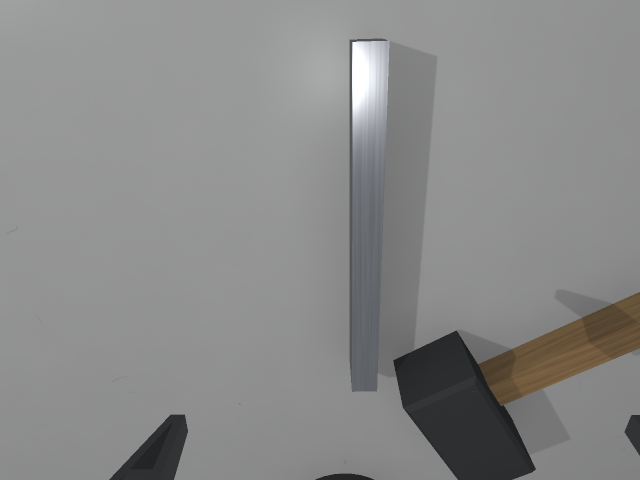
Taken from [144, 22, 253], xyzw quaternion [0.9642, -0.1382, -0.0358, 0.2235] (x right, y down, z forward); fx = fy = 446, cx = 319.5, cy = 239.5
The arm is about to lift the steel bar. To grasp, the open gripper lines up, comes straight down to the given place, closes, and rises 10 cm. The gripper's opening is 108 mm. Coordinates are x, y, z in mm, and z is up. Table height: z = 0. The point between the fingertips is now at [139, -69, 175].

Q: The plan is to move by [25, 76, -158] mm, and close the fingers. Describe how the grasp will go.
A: It swings in the fingers, since they grip too far from its center of mass.
